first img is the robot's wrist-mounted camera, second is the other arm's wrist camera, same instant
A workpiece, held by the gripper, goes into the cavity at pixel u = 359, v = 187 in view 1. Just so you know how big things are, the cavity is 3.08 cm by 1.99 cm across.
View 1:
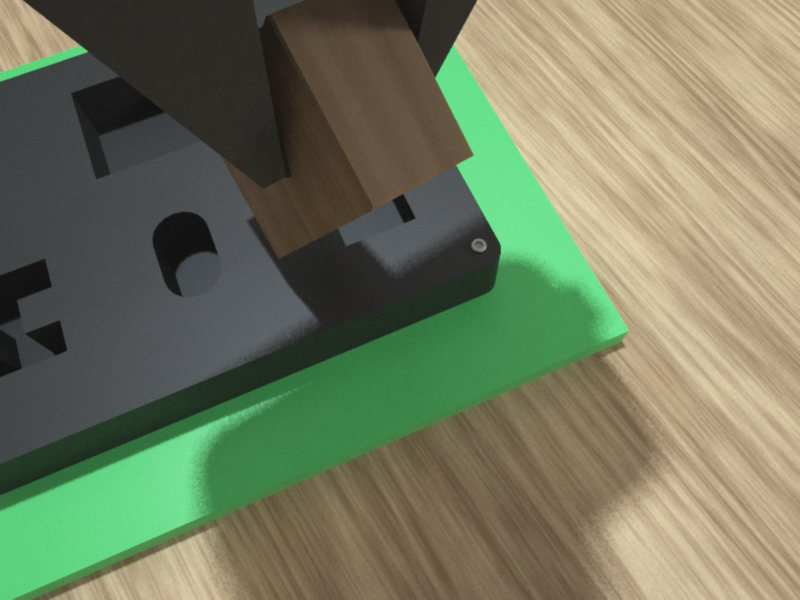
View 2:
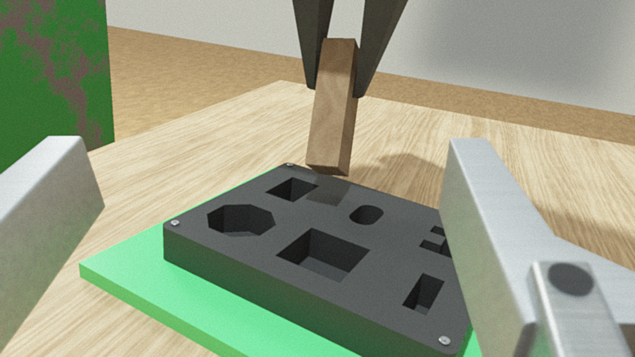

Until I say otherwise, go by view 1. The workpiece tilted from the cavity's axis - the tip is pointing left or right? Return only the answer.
left
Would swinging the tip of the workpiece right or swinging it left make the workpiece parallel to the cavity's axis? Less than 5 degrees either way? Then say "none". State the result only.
right
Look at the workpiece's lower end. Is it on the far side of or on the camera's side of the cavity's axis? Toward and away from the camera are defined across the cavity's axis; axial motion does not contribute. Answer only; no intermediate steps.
camera's side
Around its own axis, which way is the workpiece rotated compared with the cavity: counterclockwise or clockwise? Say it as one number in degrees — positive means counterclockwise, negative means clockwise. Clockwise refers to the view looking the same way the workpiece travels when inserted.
+10
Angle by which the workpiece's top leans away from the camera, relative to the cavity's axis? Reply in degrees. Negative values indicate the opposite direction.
-27
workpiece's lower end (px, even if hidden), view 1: (281, 187)
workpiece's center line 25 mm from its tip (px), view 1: (303, 164)
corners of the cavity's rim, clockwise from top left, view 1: (305, 156), (371, 132), (416, 218), (346, 246)
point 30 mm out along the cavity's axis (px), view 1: (346, 114)
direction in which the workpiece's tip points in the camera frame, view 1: [-0.35, 0.03, 0.94]
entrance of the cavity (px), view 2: (292, 188)
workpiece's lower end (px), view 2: (327, 171)
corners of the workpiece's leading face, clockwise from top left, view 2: (305, 164), (336, 167), (347, 176), (319, 174)
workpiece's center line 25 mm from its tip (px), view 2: (333, 129)
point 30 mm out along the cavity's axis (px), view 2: (297, 141)
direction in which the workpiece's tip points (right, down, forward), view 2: [-0.14, 0.98, -0.14]
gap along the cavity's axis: 16.8 mm
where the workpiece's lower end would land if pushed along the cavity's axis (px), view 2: (324, 197)
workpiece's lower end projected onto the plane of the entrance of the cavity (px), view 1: (294, 222)
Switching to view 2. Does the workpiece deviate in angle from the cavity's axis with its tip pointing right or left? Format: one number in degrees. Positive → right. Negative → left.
-2
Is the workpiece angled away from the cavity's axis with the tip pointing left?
yes
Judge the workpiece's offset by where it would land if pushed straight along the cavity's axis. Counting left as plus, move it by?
19.0 mm
